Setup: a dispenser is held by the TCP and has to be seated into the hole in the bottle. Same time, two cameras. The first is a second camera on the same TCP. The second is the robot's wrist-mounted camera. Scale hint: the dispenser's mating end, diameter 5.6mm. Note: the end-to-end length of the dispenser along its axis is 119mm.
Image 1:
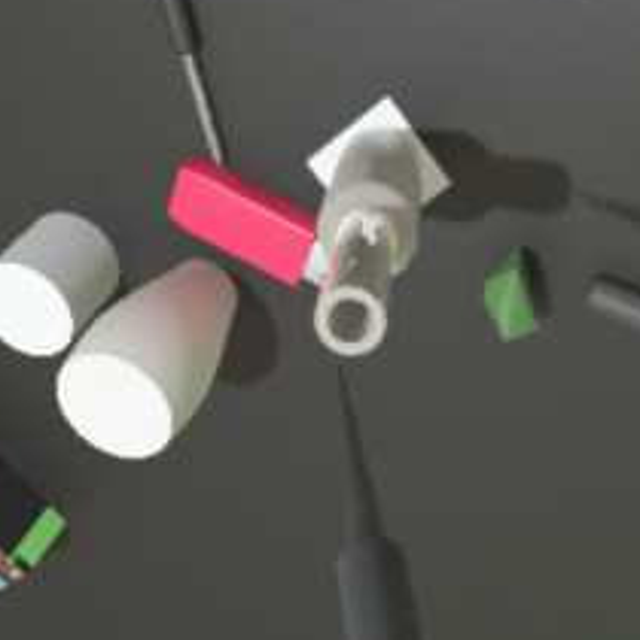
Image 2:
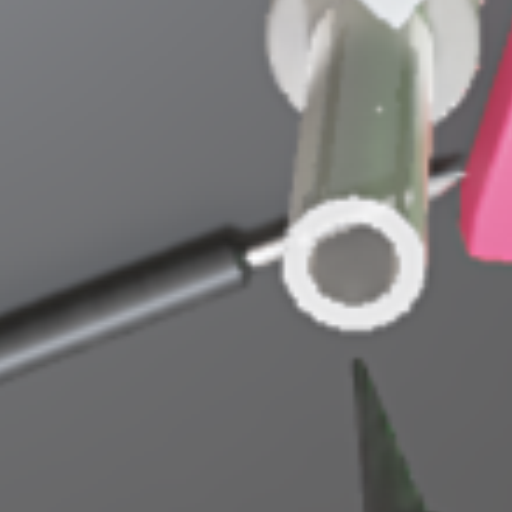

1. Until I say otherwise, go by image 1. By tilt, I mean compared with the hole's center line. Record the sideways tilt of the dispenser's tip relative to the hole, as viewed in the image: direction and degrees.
Left, 10°

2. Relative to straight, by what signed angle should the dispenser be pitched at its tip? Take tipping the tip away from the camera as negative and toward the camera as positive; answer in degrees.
-5°

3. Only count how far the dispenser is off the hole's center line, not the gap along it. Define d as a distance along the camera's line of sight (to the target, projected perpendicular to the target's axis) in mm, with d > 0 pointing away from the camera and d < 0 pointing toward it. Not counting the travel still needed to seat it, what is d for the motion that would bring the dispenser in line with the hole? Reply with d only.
-1.1

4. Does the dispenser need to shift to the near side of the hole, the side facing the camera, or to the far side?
near
